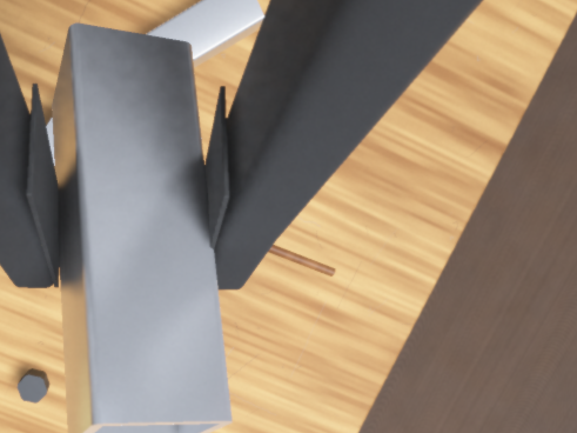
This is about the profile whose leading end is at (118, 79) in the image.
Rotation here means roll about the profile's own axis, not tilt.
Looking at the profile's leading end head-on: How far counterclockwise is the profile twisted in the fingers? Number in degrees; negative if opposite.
16
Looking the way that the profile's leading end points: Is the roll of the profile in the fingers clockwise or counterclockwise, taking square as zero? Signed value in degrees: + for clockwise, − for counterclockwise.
16
